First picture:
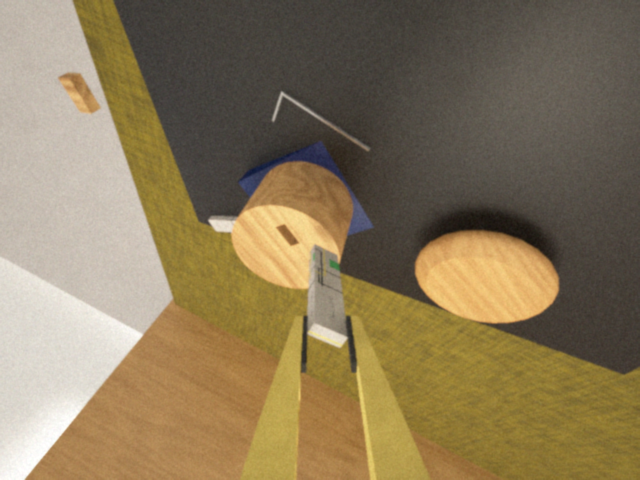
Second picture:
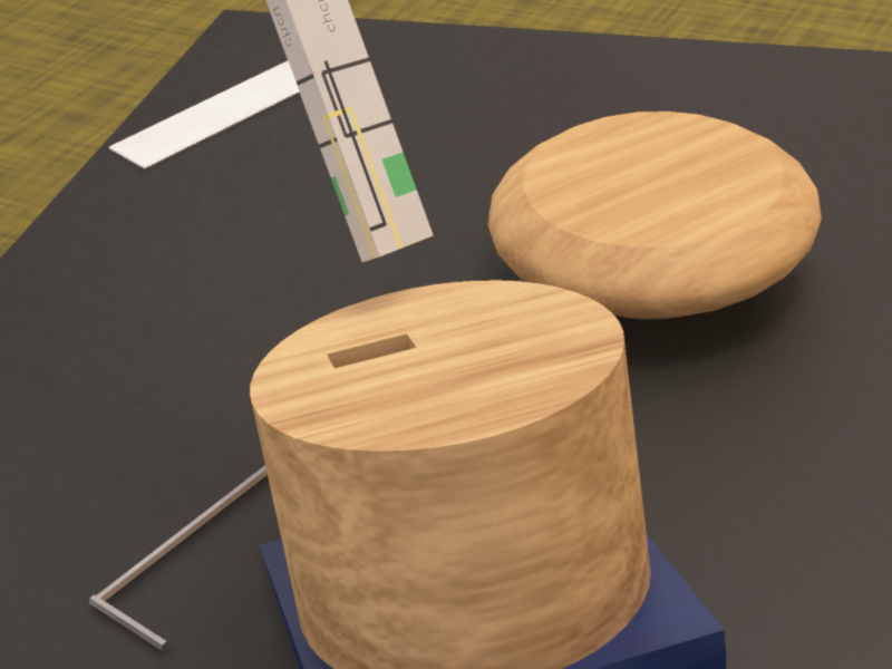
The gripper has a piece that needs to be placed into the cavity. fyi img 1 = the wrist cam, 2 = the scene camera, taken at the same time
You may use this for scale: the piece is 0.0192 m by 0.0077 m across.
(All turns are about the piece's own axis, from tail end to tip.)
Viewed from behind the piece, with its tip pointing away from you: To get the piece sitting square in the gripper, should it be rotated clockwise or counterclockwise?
counterclockwise
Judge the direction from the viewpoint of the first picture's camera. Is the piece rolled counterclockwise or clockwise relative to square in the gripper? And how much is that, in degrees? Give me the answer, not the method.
28.4 degrees clockwise
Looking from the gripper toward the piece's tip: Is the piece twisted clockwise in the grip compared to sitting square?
yes
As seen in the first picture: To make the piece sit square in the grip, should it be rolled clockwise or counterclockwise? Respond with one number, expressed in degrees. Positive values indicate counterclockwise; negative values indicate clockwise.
28.4
